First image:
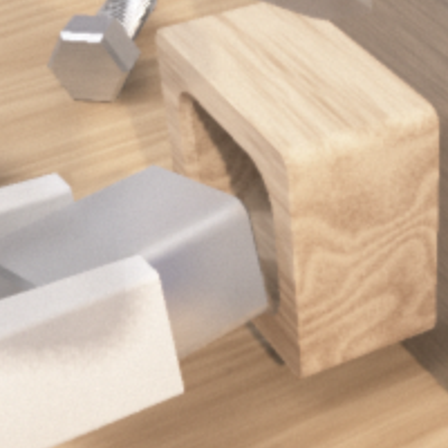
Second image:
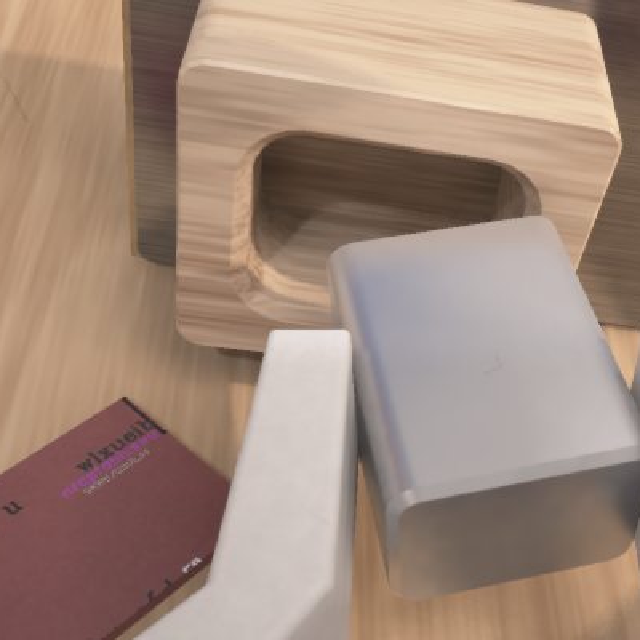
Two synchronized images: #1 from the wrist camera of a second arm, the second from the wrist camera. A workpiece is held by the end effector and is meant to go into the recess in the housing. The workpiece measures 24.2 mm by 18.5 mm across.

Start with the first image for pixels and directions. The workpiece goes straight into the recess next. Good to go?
No. Swing the workpiece's rear end 7.9° toward the top of the picture and 10.6° away from the viewer, pivoting on its leading end. Twist it 10.3° clockwise, as seen from its rear end. Shift the workpiece 3.8 mm toward the top of the picture and 5.3 mm away from the viewer. Then push it straight in.
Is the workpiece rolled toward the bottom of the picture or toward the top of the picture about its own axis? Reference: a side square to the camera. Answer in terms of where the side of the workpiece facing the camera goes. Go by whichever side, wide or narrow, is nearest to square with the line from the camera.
down
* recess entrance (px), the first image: x=227, y=203
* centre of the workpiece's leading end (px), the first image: x=212, y=235
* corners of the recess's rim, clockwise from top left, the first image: x=178, y=89, x=265, y=181, x=277, y=319, x=195, y=222
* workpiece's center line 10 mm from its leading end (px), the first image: x=155, y=264
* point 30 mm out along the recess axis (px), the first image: x=34, y=264
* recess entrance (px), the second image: x=381, y=247
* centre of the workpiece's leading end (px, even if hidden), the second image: x=440, y=288
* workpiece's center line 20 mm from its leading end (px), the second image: x=488, y=431
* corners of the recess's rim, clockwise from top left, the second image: x=253, y=136, x=538, y=179, x=488, y=338, x=241, y=307
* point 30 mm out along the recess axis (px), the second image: x=372, y=460
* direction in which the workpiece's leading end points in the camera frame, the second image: [-0.24, -0.75, 0.62]
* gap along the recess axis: 5.5 mm
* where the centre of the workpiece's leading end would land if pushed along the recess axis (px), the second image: x=439, y=254
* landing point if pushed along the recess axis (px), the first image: x=246, y=224
